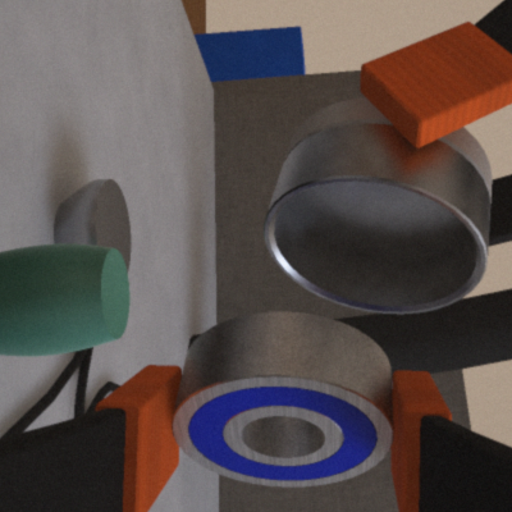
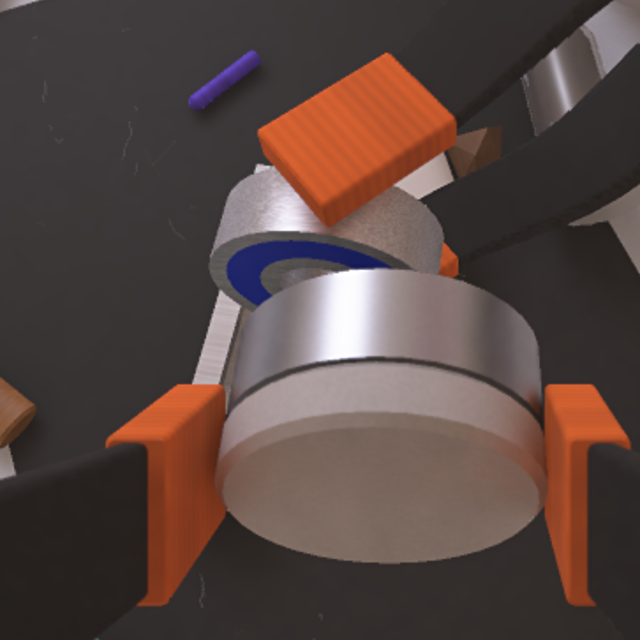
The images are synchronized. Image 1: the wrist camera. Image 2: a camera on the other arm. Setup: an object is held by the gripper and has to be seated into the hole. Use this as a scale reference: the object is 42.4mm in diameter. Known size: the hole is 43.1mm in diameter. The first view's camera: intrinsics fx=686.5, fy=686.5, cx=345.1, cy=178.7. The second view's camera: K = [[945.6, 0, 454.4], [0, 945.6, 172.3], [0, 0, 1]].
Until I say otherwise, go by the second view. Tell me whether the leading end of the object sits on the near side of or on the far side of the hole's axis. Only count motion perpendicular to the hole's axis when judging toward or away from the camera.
far side
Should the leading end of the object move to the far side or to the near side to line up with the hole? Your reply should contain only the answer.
near side
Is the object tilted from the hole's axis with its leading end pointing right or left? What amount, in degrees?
5 degrees left
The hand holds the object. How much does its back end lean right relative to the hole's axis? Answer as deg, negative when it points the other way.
5
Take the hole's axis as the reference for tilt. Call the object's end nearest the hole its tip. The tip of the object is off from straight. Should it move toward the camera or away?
toward
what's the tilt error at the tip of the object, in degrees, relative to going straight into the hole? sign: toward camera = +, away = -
-10°
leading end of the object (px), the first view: [288, 375]
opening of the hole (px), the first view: [372, 253]
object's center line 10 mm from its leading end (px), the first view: [284, 420]
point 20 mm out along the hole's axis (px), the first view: [356, 337]
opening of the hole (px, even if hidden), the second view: [389, 357]
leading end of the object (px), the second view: [322, 288]
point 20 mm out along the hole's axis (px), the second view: [395, 258]
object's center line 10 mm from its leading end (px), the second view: [332, 242]
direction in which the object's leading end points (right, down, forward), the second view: [-0.12, 0.83, -0.55]
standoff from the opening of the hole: 23.2 mm
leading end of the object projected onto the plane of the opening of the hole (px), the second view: [309, 400]
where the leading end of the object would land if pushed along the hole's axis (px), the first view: [312, 281]
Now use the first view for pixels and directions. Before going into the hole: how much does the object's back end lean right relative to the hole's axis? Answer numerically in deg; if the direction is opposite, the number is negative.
9
